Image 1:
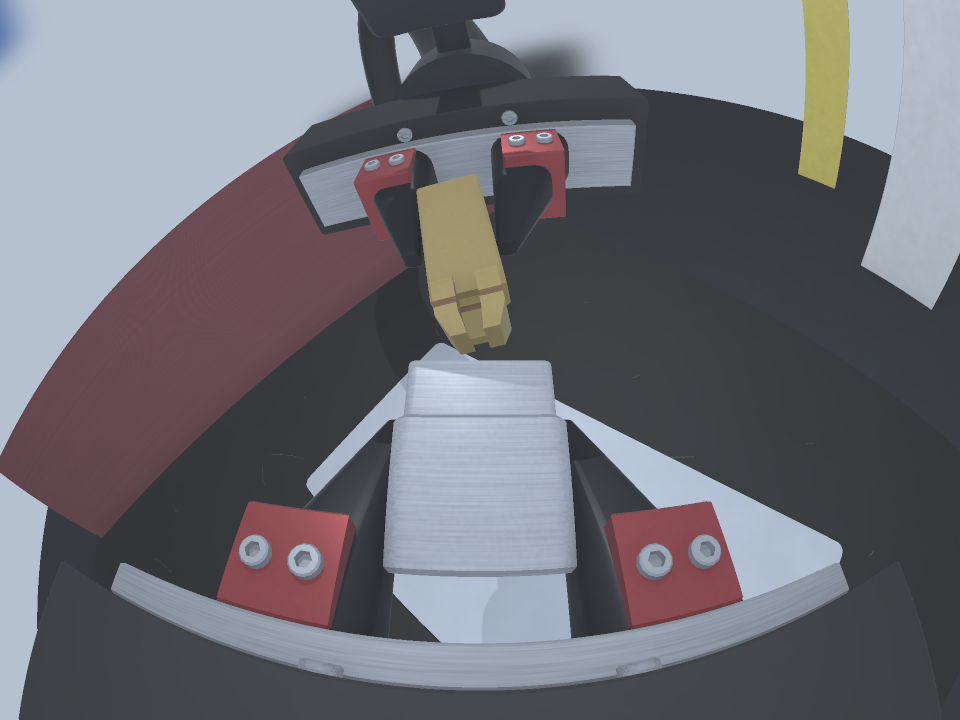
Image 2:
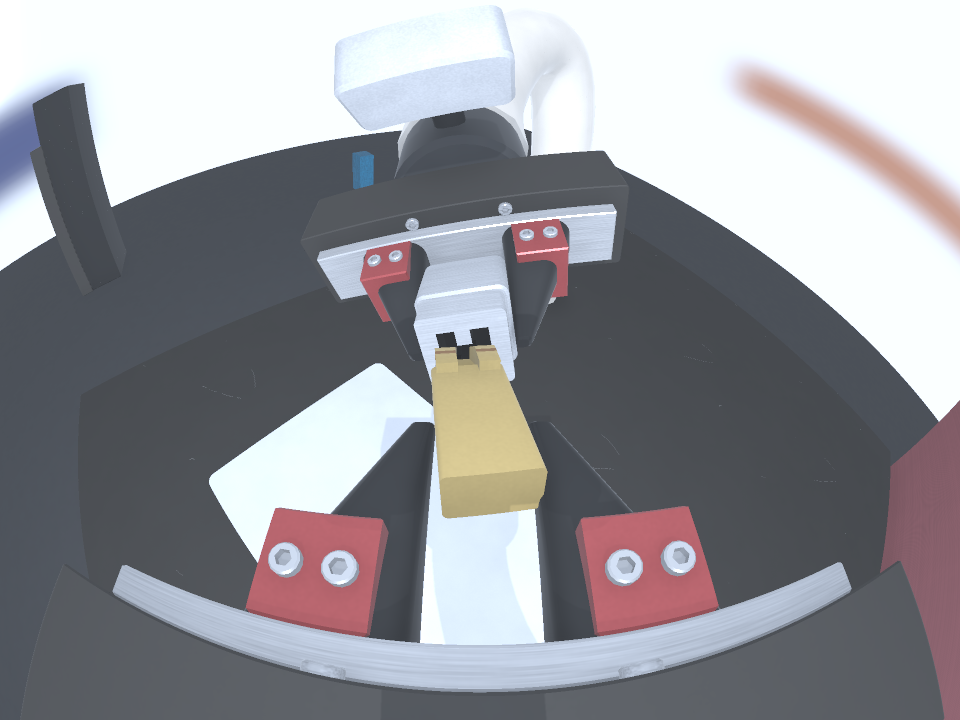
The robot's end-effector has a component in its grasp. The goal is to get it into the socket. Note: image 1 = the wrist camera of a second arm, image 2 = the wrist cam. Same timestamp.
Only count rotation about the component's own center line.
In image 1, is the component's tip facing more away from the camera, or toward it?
Toward
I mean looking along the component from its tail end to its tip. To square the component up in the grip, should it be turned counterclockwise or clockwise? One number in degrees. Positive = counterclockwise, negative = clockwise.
+1
